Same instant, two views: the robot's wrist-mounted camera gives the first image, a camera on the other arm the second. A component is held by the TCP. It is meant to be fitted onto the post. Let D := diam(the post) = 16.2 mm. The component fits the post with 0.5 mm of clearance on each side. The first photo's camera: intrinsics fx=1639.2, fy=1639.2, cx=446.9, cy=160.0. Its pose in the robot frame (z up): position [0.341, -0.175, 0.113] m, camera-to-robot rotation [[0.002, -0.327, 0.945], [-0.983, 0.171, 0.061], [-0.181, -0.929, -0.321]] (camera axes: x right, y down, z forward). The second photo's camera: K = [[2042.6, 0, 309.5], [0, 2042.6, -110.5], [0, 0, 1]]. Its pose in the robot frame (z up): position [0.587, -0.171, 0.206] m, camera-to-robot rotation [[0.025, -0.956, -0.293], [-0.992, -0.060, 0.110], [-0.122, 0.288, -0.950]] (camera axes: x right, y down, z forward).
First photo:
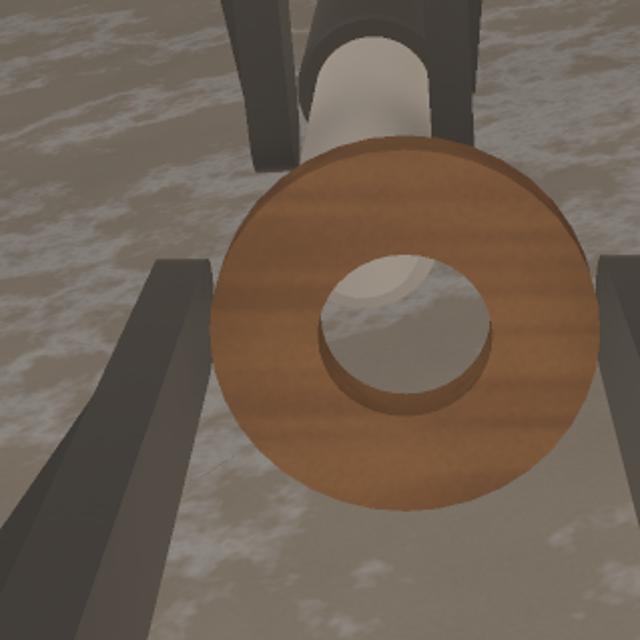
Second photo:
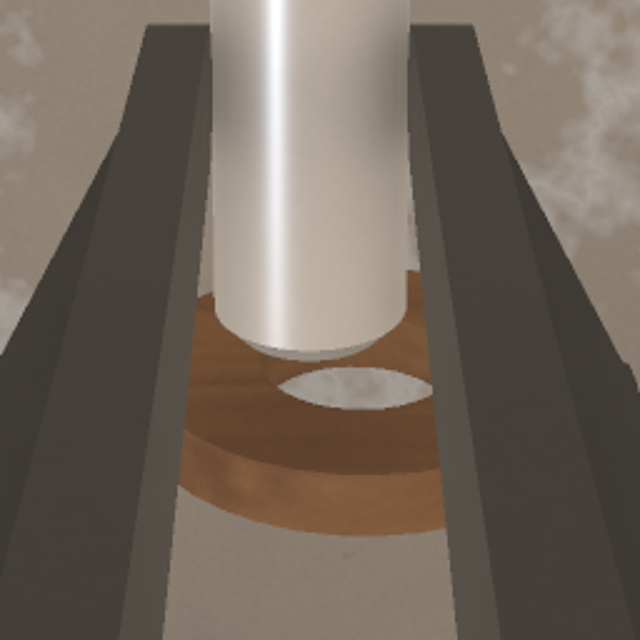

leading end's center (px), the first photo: (405, 316)
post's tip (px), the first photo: (361, 243)
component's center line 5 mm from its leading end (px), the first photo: (405, 335)
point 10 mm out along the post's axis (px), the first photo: (359, 279)
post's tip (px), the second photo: (310, 325)
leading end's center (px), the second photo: (358, 359)
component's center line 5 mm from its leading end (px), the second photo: (357, 410)
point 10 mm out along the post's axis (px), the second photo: (310, 430)
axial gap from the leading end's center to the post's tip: 6.4 mm
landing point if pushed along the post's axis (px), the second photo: (358, 294)
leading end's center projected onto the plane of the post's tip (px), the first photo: (405, 292)
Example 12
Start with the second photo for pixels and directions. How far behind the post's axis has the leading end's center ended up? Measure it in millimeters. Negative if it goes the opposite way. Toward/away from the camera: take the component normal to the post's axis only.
5.8
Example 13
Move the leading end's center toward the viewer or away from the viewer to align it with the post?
toward
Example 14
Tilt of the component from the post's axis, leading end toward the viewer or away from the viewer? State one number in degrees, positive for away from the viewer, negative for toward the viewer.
1
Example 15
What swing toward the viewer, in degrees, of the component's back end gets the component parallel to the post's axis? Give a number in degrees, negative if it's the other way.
-1
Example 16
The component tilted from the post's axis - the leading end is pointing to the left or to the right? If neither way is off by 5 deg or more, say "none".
none
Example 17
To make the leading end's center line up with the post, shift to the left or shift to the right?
left
